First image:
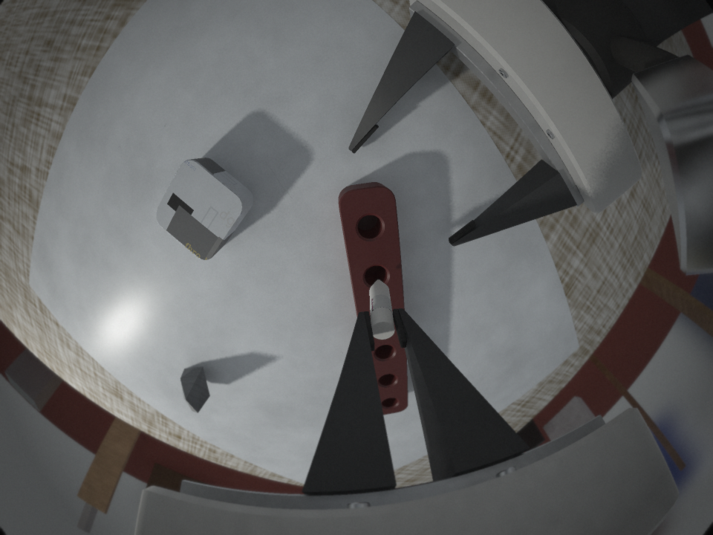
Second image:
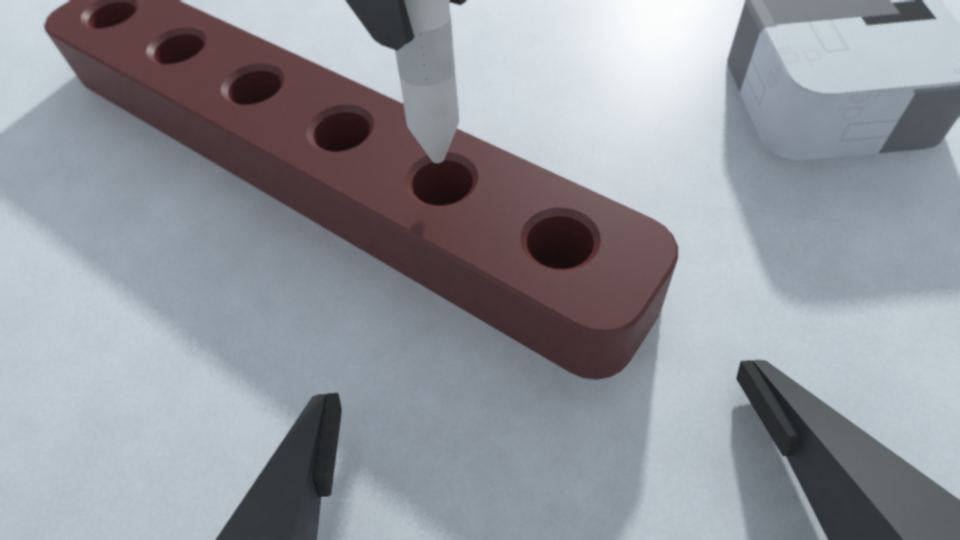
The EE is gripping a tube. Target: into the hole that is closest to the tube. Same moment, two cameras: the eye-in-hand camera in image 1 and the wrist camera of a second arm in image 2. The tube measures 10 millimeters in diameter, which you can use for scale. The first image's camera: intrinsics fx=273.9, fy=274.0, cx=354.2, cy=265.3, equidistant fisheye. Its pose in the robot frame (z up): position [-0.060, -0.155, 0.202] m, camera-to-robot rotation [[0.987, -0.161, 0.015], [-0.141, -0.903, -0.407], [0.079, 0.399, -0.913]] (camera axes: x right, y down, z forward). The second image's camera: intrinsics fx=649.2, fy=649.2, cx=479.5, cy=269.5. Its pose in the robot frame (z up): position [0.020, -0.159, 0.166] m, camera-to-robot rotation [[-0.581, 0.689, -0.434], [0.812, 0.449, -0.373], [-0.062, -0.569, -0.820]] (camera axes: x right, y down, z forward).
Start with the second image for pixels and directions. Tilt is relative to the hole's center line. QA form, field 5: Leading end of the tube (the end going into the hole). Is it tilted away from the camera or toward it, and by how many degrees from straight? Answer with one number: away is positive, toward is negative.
-8°
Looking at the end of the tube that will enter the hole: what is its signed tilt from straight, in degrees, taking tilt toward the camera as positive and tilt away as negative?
8°
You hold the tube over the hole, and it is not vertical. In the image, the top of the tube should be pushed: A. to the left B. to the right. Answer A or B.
A
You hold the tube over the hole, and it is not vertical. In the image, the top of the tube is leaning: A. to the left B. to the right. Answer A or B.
B
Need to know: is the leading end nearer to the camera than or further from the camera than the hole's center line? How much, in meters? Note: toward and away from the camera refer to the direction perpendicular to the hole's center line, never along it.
0.000 m
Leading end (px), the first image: [378, 281]
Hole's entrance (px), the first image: [376, 277]
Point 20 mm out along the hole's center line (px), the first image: [382, 294]
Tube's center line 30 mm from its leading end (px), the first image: [381, 317]
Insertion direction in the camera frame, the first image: [-0.08, -0.40, 0.91]
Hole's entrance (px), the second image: [441, 178]
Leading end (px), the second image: [437, 158]
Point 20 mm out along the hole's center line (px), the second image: [429, 103]
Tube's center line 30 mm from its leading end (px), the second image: [419, 13]
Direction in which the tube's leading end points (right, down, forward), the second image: [0.05, 0.67, 0.74]
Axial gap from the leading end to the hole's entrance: 0.006 m
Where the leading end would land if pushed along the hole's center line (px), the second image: [441, 179]
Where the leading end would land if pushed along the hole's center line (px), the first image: [376, 276]
